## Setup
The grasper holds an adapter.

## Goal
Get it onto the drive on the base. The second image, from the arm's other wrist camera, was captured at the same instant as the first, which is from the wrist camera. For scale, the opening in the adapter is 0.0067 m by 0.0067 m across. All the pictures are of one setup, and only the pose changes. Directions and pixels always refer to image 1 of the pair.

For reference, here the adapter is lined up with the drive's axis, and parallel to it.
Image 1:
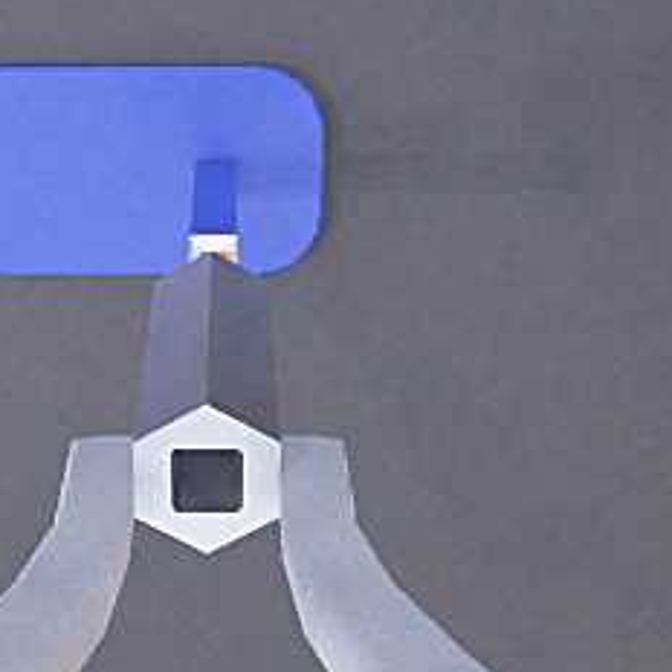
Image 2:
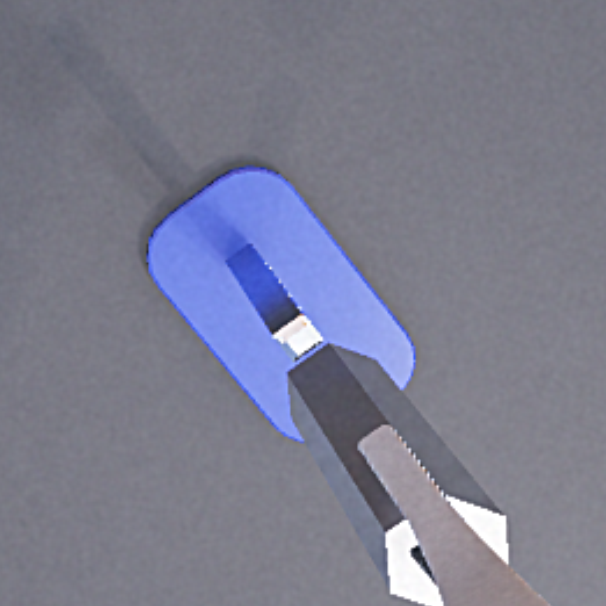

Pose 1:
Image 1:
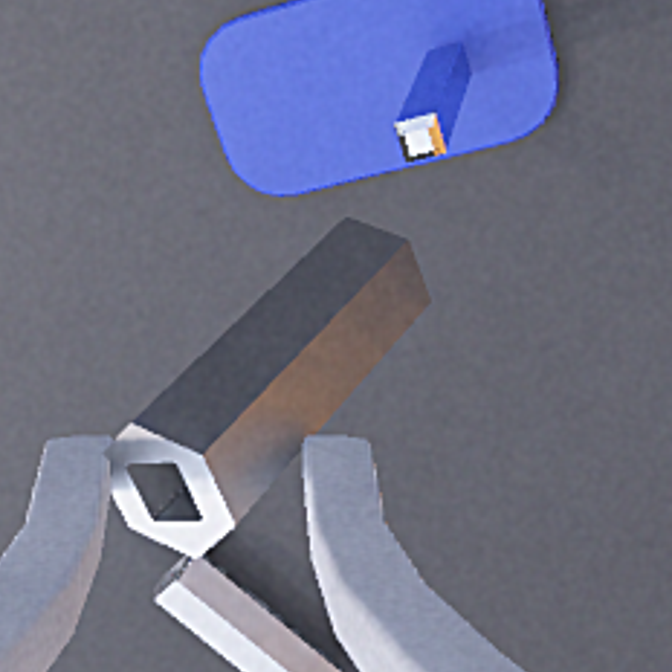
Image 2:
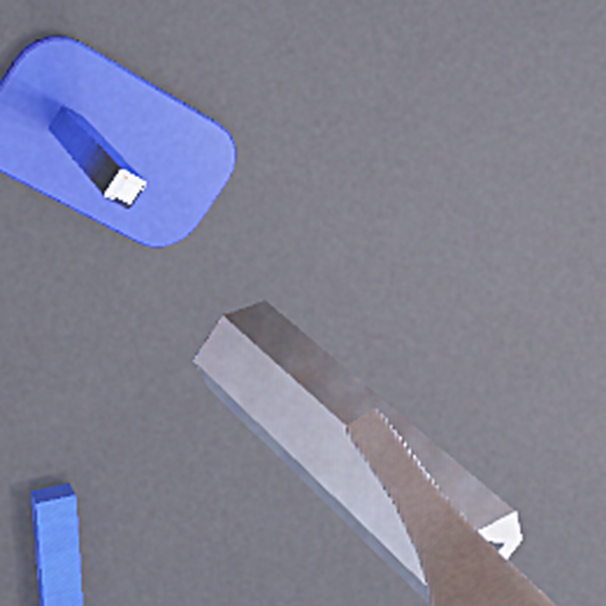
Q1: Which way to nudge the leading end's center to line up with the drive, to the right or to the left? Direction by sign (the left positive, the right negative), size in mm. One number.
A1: 0

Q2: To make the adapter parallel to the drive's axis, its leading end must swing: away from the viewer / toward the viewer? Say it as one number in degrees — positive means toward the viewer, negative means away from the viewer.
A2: -11.6
